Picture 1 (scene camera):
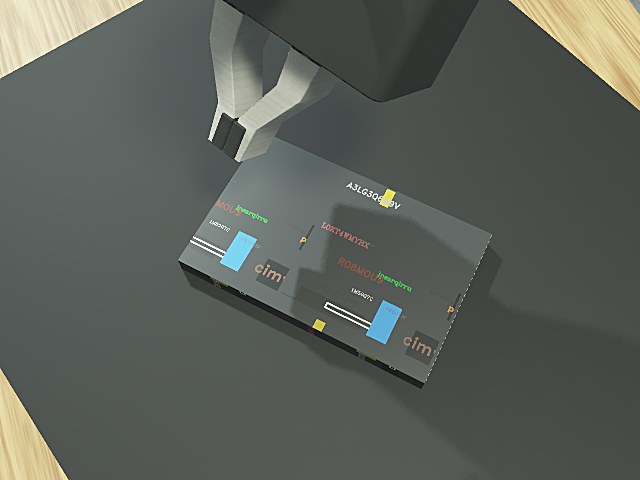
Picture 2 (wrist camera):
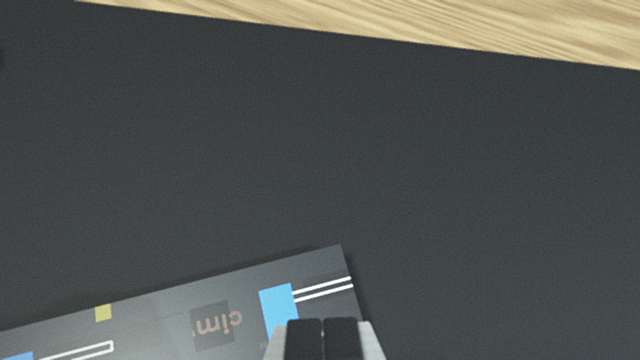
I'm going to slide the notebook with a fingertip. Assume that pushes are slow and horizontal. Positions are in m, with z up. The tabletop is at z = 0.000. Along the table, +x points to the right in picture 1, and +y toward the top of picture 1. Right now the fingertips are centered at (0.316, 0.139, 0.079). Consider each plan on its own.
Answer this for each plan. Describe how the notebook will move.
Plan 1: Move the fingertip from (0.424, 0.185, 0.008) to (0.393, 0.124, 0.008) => It slides, and turns clockwise by about 15° (seen from above).
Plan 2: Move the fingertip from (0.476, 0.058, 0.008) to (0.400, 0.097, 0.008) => It slides along with almost no turn.
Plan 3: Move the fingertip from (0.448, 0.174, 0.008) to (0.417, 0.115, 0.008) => It slides, and turns clockwise by about 15° (seen from above).
